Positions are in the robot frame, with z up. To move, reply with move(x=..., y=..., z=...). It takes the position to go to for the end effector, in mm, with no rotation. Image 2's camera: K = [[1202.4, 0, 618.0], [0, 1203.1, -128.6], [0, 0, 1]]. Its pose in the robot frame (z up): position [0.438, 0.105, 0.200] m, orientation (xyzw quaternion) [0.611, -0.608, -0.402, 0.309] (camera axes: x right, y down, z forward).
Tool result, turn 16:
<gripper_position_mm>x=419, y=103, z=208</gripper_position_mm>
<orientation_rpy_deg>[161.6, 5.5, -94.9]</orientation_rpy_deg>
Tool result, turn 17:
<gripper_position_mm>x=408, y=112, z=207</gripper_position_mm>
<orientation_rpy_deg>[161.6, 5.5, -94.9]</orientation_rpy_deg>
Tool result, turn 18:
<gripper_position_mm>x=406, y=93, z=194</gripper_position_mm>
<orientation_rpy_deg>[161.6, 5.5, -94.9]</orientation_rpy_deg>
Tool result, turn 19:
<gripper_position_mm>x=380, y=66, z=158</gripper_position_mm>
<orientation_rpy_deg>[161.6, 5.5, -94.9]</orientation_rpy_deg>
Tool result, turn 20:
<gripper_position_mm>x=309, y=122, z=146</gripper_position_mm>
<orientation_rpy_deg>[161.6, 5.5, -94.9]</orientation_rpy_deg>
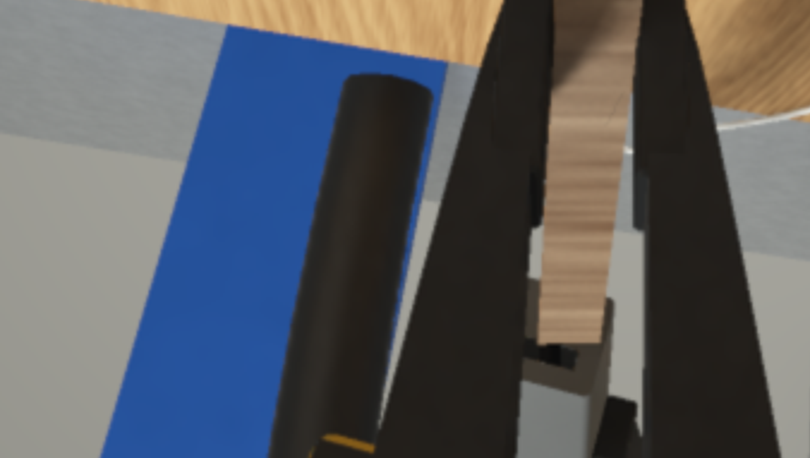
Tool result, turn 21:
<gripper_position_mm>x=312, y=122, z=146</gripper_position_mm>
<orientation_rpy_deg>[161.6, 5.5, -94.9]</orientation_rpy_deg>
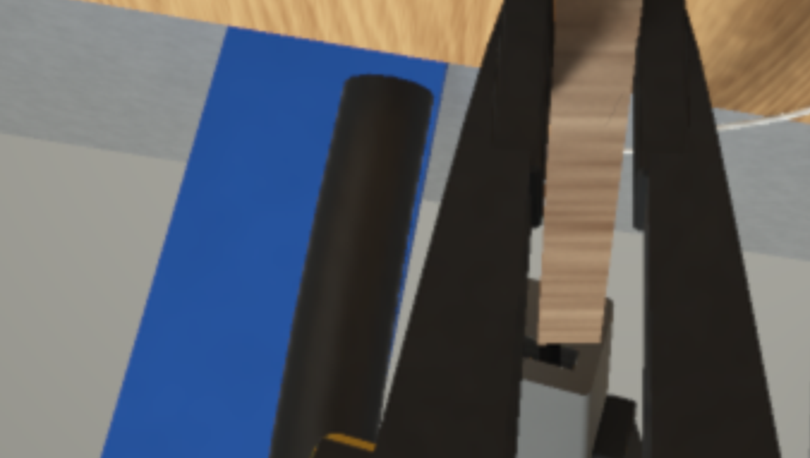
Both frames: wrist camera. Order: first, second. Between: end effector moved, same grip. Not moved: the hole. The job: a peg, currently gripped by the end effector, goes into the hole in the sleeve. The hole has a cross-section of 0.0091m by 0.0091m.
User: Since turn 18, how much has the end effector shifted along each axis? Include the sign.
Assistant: x=-94, y=29, z=-48
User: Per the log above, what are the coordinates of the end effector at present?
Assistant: x=312, y=122, z=146
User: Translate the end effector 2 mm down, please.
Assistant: move(x=312, y=122, z=144)
